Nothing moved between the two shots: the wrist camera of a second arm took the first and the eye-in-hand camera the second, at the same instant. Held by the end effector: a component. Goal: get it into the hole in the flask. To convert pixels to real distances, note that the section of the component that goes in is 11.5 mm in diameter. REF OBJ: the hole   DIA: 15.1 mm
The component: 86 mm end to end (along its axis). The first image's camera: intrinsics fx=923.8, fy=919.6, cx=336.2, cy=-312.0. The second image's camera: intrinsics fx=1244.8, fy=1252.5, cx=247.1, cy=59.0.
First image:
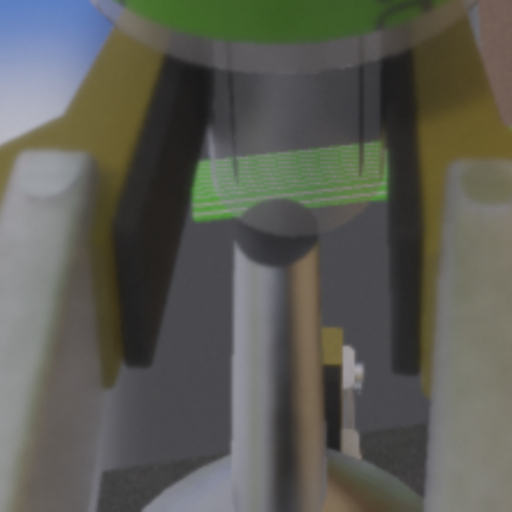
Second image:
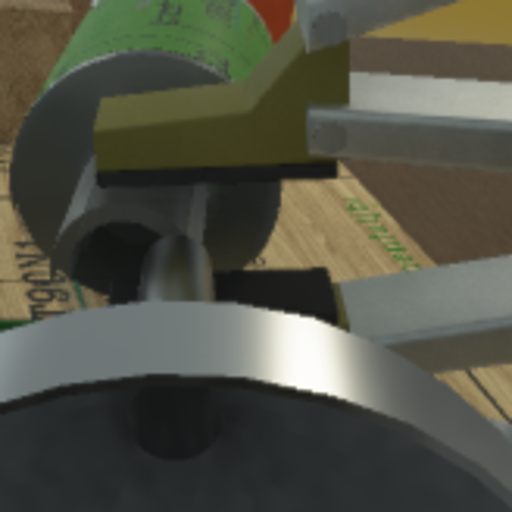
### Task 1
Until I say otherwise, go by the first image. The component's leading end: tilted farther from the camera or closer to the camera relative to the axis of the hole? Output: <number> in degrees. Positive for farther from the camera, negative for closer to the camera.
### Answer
+4

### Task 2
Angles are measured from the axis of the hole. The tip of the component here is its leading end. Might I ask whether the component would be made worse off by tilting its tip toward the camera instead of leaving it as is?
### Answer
No

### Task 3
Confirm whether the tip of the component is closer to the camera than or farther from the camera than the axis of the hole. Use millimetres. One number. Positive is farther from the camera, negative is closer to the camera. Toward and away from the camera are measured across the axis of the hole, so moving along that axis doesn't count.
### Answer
-7.3

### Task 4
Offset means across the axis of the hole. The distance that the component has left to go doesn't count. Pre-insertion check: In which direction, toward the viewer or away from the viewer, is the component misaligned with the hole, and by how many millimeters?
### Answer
Toward the viewer, 7.3 mm
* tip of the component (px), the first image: [277, 231]
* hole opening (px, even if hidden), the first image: [298, 159]
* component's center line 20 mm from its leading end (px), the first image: [278, 371]
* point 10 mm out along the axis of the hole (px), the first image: [300, 224]
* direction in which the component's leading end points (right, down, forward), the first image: [0.01, -0.97, -0.26]
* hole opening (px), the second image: [123, 273]
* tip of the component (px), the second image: [177, 267]
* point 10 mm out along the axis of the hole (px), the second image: [115, 307]
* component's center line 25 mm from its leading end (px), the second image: [176, 358]
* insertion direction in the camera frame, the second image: [0.01, -0.27, 0.96]
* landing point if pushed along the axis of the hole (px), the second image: [178, 259]
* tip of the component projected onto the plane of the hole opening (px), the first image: [276, 214]
